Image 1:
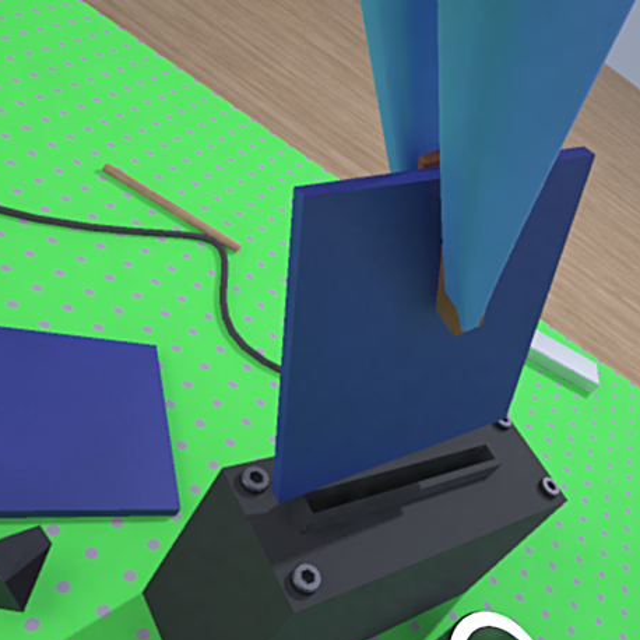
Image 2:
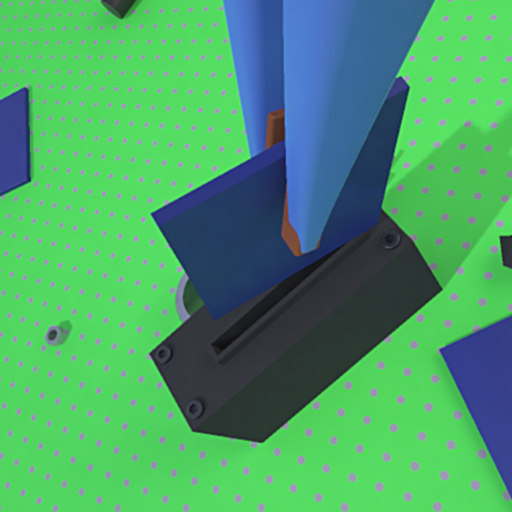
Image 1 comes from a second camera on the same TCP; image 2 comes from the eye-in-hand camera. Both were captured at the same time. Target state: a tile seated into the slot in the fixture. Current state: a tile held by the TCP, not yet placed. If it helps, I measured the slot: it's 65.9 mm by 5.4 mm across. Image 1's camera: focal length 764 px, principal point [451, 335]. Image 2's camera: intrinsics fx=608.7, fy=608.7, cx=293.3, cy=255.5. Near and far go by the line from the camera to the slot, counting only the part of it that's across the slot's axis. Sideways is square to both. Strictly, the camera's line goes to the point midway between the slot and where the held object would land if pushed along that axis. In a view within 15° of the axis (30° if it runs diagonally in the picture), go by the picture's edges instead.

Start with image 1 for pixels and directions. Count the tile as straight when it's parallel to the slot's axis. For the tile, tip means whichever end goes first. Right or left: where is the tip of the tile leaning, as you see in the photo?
right
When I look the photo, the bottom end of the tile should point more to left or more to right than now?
left
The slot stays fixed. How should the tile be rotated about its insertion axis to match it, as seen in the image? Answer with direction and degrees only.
counterclockwise 4 degrees
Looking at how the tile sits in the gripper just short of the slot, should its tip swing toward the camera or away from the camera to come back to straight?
Its tip should swing 10° toward the camera.
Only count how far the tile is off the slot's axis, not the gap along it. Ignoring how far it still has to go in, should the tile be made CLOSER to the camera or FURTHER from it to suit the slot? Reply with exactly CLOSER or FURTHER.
FURTHER
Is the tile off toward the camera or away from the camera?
toward the camera
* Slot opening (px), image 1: [410, 474]
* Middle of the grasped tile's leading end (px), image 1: [399, 452]
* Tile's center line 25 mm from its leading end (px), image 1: [415, 377]
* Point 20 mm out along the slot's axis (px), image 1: [451, 427]
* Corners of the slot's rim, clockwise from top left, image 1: [302, 493], [485, 444], [495, 459], [313, 513]
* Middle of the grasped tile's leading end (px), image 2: [295, 267]
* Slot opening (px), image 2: [282, 290]
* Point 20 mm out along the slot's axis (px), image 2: [257, 272]
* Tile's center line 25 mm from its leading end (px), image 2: [292, 238]
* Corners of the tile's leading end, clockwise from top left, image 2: [209, 311], [371, 216], [377, 224], [214, 321]
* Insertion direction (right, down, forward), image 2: [0.39, 0.33, 0.86]
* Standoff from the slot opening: 10.0 mm
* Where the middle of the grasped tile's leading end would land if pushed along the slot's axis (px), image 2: [306, 276]
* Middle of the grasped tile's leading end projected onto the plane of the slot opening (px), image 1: [379, 475]
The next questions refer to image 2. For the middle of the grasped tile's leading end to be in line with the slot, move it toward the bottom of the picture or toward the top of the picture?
Down
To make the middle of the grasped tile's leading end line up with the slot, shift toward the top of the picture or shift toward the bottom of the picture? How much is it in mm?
Down, 3.9 mm
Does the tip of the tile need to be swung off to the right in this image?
Yes.
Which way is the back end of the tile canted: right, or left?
It's canted right.
